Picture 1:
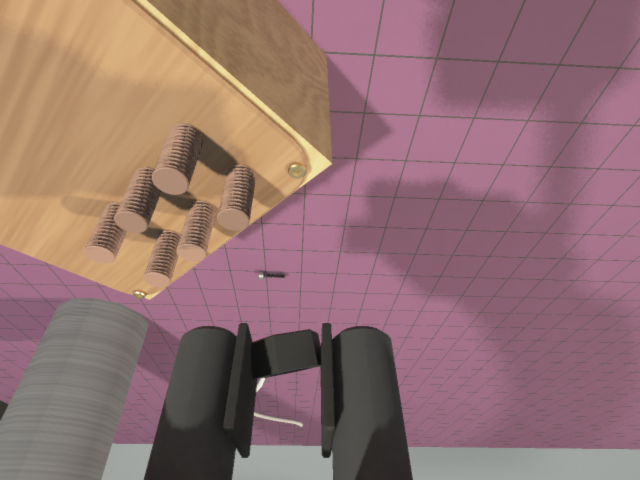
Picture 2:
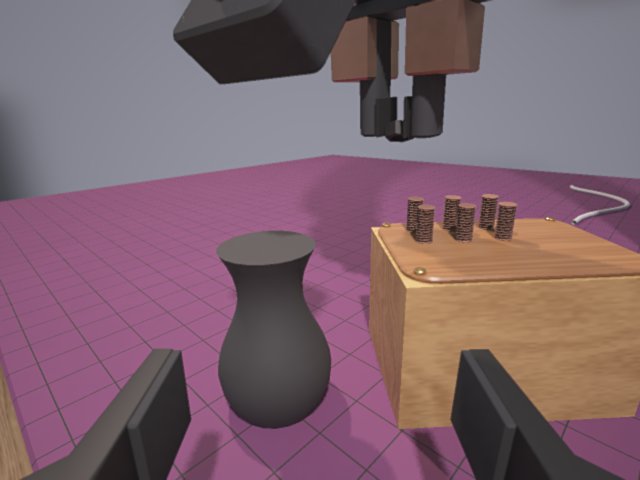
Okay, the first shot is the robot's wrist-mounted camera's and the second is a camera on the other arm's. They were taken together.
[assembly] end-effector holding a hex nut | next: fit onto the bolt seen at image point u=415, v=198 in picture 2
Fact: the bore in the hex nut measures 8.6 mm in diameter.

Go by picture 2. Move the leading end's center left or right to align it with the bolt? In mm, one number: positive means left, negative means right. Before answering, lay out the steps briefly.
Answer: Leading end at (399, 138), bolt at (415, 198)
Gap along the axis ≈ 27.9 mm
Pushed straight on, it lands at (396, 193)
Its miss has a component of 19.1 px left
Scale that way ≈ 2.01 px/mm
Offset = 19.1 / 2.01 = 9.5 mm
So: -9.5
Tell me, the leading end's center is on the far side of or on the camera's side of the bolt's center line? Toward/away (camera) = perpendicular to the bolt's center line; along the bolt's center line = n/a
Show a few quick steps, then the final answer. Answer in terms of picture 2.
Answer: Picture 2: leading end at (399, 138), bolt at (415, 198)
Picture 1: leading end at (284, 337), bolt at (233, 220)
Let g be the gap along the axis, d the offset away from picture 2's camera, and s the offset to the right in picture 2
s ≈ -9.5 mm
In picture 2 it looks 29.5 mm out along the axis: 0.98 g + 0.22 d + 0.01 s = 29.5
In picture 1 it looks 14.3 mm across the axis (right is positive): 0.71 d - 0.71 s = 14.3
Solving: g = 27.8 mm, d = 10.6 mm
So: Far side
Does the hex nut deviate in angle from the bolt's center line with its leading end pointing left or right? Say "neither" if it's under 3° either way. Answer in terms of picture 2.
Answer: neither
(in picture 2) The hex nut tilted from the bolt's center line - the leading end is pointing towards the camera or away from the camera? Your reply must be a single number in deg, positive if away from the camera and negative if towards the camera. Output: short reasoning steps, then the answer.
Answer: If it were straight, the hex nut would be seen about 86° from end-on
It's seen about 108° from end-on
Its back end leans 108 - 86 = 22° away from the camera, so its leading end points towards the camera
So: -22
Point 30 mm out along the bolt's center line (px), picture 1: (211, 336)
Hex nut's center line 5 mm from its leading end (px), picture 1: (288, 362)
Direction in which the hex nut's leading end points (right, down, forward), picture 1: [-0.19, -0.92, 0.34]
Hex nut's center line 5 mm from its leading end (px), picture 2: (399, 128)
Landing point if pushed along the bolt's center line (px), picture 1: (289, 234)
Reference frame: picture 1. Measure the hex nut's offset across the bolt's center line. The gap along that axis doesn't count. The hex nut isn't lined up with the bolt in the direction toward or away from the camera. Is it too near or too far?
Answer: Too far
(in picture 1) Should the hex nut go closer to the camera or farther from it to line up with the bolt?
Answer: Closer
